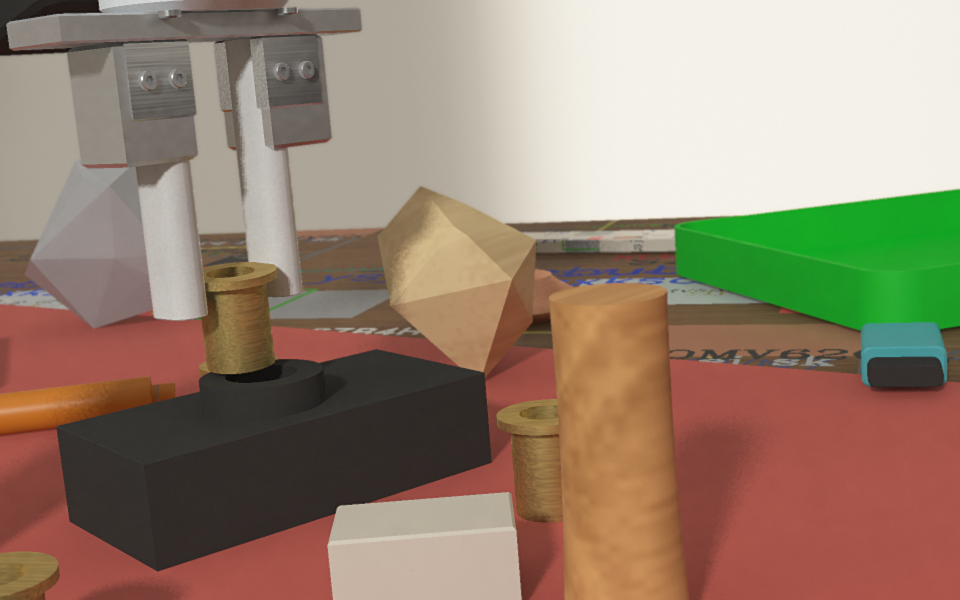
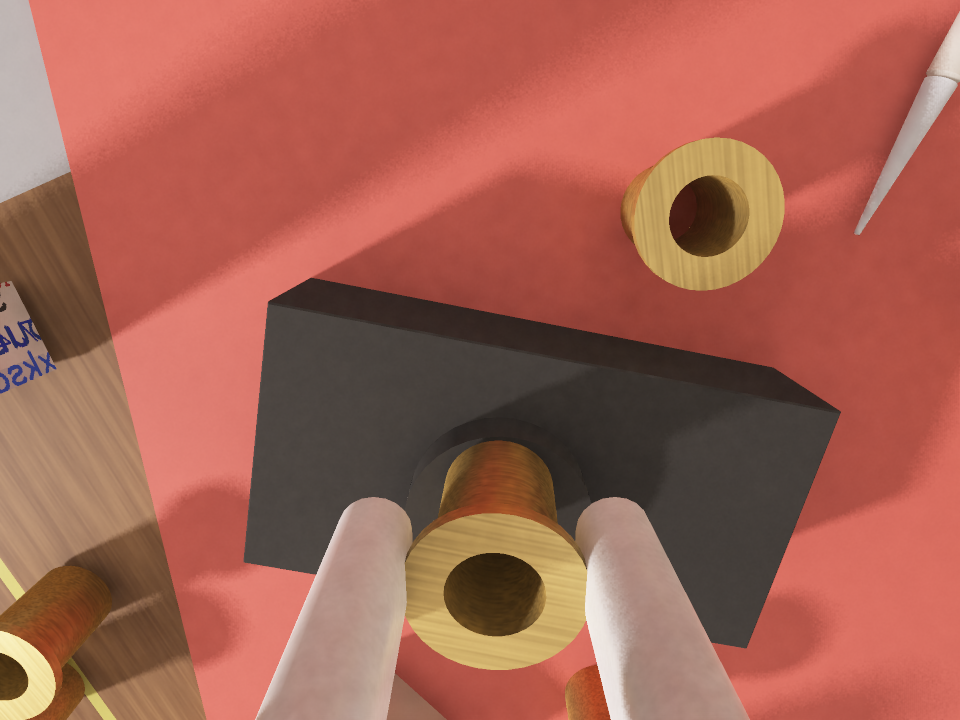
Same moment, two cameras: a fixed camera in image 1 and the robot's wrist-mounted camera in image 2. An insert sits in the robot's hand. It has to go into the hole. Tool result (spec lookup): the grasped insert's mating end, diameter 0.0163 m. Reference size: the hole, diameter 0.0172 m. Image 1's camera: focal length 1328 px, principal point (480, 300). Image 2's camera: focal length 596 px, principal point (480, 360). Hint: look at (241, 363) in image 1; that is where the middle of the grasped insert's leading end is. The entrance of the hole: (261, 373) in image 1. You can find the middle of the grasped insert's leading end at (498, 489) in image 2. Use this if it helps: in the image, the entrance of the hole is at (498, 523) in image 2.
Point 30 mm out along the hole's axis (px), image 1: (247, 249)
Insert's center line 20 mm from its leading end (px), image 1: (231, 283)
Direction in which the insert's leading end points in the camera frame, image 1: [0.07, 0.97, 0.24]
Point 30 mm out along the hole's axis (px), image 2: (503, 675)
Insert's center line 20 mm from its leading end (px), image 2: (495, 579)
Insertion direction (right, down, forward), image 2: [0.01, -0.29, 0.96]
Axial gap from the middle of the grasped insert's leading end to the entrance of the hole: 0.18 cm
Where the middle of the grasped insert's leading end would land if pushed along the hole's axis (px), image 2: (498, 483)
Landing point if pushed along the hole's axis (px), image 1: (242, 371)
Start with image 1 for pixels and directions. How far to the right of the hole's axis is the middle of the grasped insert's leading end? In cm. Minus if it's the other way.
-0.45
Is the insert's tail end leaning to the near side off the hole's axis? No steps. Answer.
Yes
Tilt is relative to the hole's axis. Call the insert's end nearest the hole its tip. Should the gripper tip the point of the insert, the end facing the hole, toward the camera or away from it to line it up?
Toward the camera
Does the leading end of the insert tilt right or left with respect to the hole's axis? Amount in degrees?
0°
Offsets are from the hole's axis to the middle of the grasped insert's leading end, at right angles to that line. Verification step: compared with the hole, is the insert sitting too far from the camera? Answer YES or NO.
YES
